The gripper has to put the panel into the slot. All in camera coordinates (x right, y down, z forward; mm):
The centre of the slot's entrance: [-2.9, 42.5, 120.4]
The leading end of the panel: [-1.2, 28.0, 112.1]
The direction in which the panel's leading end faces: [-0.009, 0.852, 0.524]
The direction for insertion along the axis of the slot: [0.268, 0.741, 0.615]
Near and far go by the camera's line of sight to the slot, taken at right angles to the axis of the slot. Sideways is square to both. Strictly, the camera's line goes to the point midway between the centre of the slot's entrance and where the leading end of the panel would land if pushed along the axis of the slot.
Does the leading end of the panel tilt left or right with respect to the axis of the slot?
left
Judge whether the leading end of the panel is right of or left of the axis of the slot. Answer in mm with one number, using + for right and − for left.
+6.7
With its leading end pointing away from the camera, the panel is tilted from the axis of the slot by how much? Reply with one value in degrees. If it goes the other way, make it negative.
-1
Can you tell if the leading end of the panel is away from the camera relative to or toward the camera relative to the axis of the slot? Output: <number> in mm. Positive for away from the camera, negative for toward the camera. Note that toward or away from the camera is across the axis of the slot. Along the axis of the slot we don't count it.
+0.2
